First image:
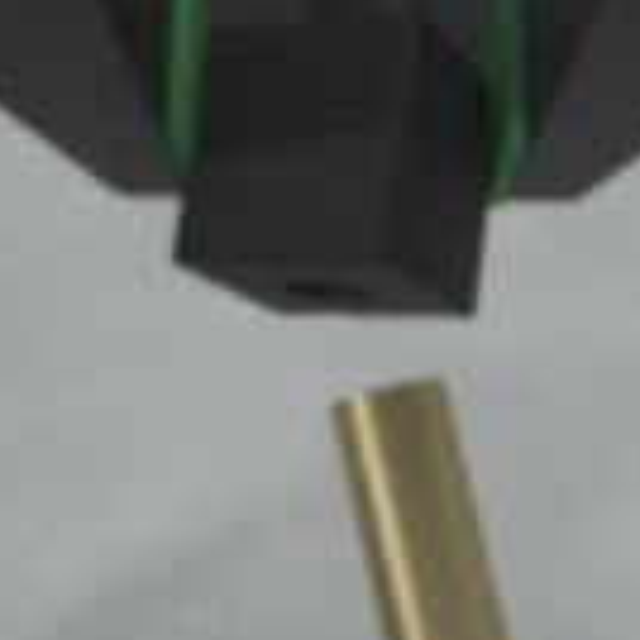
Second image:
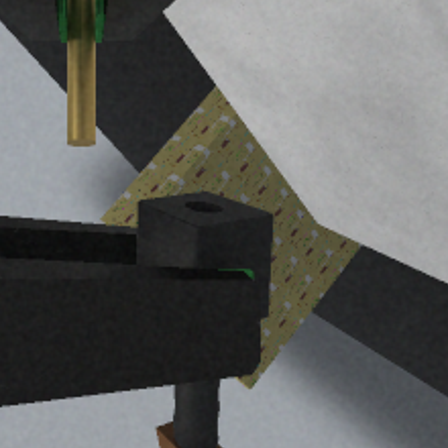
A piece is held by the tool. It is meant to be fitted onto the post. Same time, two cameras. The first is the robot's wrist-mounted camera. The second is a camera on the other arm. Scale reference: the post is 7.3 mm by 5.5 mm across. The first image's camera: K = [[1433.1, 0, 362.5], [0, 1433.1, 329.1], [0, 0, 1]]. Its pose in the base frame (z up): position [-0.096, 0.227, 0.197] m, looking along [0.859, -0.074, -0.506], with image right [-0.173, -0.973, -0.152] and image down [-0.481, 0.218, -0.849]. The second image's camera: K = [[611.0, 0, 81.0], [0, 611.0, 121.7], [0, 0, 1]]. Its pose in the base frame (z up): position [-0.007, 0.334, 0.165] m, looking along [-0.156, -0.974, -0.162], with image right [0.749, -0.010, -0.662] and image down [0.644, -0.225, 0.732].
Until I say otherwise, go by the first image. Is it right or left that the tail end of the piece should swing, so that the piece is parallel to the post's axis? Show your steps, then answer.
Leading end at (326, 291)
20 mm back along its center line: (359, 51)
If it were straight, that would be at (271, 56)
The difference has a component of 86.7 px right
At about 12.39 px/mm, that's 86.7 / 12.39 = 7.0 mm
Its tail end leans asin(7.0 / 20) = 20° that way, so its leading end points left
Answer: left
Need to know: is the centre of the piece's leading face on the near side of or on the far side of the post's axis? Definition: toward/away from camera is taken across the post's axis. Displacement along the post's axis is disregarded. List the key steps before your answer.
The first image: leading end at (326, 291), post at (386, 393)
The second image: leading end at (203, 206), post at (81, 143)
Let g be the gap along the axis, d the offset away from the first image's camera, and s the offset to the right in the first image
s ≈ -2.4 mm
In the first image it looks 8.8 mm out along the axis: 0.99 g - 0.14 d = 8.8
In the second image it looks 22.3 mm across the axis (right is positive): 1.0 d - 0.06 s = 22.3
Solving: g = 12.0 mm, d = 22.2 mm
Answer: far side
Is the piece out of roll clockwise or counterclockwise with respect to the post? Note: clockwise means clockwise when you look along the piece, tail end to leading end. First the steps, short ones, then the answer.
Across its leading end, its midline runs from (223, 290) to (437, 293)
Matched to the post, that would run from (205, 276) to (448, 307)
So it's rolled about 28° clockwise
Answer: clockwise
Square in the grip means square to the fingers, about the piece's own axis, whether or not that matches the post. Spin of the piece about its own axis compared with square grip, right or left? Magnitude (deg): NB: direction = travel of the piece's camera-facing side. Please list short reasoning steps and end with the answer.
Across its leading end, its midline runs from (223, 290) to (437, 293)
Square in the fingers, that would run from (205, 276) to (448, 307)
So it's rolled about 28° left
Answer: left, 28°
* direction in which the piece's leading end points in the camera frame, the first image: [-0.13, 0.97, -0.19]
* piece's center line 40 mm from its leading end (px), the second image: (195, 410)
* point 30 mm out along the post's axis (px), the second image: (81, 308)
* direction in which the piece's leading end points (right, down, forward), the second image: [0.01, -0.99, -0.13]
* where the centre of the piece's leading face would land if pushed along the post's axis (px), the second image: (200, 141)
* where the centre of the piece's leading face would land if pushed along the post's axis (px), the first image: (361, 442)
